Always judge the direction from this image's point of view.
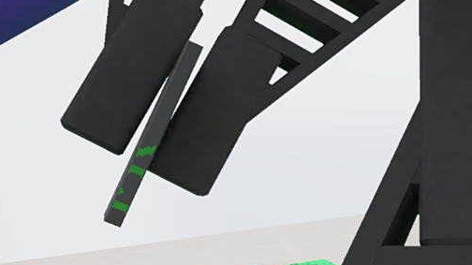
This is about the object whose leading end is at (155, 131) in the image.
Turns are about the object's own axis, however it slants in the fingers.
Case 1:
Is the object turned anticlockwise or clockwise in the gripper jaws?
anticlockwise
